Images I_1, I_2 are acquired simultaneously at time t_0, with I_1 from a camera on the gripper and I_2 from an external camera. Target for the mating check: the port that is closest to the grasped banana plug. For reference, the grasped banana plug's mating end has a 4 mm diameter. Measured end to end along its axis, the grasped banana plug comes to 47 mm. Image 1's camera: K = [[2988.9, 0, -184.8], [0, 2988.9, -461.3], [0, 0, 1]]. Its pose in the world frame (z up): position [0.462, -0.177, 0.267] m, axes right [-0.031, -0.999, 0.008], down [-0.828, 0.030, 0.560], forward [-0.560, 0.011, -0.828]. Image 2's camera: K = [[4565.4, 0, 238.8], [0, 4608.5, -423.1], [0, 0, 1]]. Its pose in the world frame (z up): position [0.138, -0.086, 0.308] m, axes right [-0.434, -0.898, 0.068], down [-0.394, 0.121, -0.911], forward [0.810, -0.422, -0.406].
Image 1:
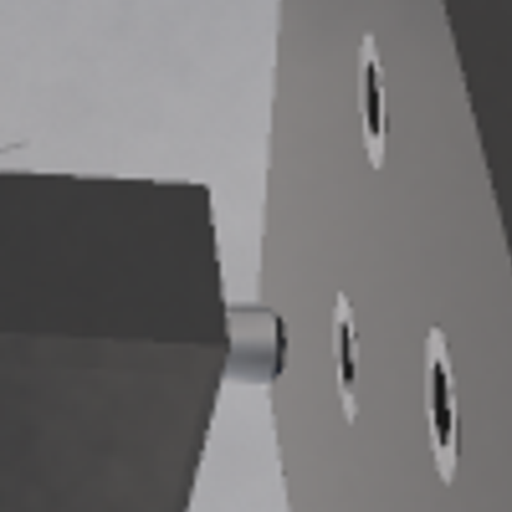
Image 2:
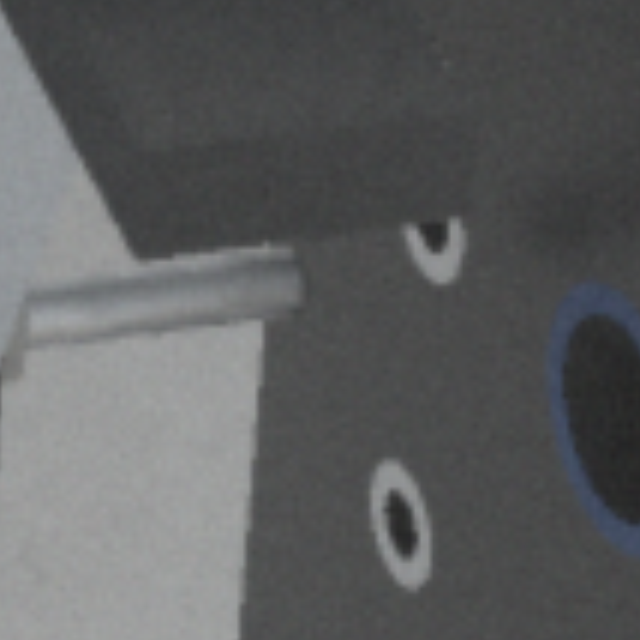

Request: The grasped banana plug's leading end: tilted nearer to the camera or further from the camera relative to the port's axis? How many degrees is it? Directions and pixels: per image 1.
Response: Further, 5 deg

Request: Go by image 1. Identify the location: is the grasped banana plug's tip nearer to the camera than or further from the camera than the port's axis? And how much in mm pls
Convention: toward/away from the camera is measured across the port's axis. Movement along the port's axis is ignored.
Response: Further, 1 mm
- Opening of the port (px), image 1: [441, 404]
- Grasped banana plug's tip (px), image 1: [279, 346]
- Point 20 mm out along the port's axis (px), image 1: [54, 414]
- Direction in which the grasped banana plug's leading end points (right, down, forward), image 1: [1.00, 0.07, 0.05]
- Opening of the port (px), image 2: [431, 217]
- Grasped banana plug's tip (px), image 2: [300, 279]
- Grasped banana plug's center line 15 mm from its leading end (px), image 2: [57, 312]
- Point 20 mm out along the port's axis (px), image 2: [126, 280]
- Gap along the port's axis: 8 mm
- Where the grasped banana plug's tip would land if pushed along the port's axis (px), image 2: [419, 254]
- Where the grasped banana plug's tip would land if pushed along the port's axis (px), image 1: [432, 342]

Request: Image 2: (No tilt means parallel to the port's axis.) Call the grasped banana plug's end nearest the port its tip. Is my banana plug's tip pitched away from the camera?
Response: No.

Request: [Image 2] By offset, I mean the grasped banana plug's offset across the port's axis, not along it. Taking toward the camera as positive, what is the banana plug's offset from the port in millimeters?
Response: -3 mm

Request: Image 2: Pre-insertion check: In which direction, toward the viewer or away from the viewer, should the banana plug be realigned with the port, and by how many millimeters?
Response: Toward the viewer, 3 mm
